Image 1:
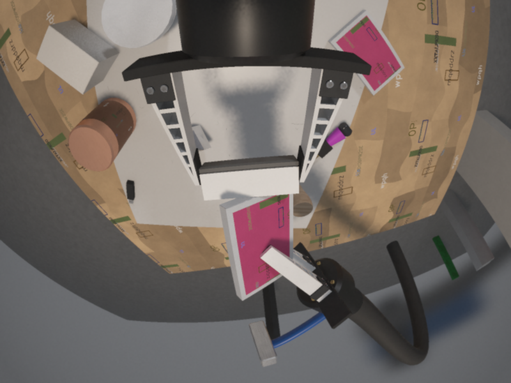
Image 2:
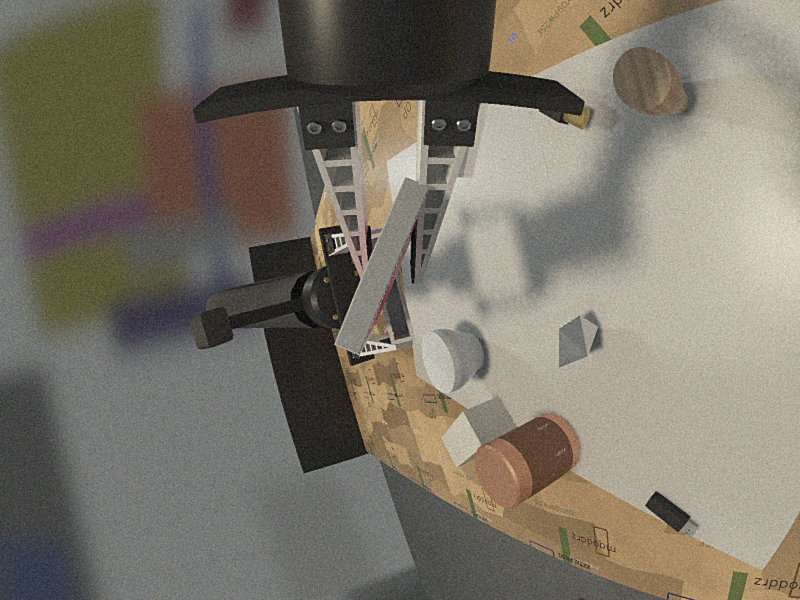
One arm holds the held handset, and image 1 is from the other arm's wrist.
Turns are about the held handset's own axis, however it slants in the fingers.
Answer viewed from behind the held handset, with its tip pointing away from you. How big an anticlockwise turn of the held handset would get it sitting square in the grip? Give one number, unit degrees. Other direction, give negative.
+23.9
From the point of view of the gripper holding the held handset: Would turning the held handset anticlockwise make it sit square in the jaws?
Yes
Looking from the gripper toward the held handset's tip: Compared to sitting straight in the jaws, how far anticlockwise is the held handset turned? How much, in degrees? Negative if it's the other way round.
-23.9
